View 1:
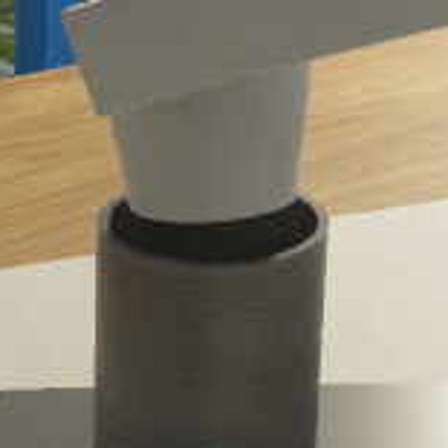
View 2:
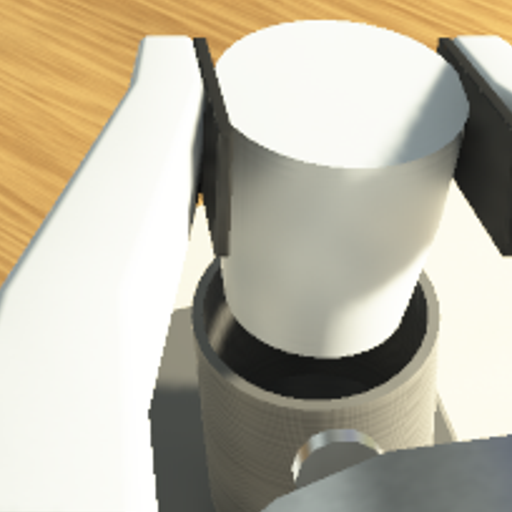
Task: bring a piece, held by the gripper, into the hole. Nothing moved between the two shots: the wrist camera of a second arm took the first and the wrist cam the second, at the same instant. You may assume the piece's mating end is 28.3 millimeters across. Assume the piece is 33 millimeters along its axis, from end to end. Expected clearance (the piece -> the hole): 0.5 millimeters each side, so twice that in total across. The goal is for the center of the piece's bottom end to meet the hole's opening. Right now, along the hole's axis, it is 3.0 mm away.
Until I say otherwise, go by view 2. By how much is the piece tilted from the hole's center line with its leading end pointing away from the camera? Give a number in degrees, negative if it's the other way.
-6

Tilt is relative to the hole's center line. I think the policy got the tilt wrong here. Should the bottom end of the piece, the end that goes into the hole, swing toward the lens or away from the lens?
away

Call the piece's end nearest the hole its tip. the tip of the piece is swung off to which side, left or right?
left

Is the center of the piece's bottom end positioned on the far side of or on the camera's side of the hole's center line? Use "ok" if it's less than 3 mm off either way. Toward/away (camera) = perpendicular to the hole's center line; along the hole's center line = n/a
ok
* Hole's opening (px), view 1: (214, 219)
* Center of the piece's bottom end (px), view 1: (214, 199)
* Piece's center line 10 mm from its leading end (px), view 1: (210, 131)
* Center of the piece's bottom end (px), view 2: (313, 292)
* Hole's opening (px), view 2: (313, 309)
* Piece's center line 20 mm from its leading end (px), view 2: (328, 172)
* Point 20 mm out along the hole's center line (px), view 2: (311, 202)
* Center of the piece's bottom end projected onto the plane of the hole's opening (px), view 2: (314, 308)
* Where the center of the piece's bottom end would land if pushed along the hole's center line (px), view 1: (213, 219)
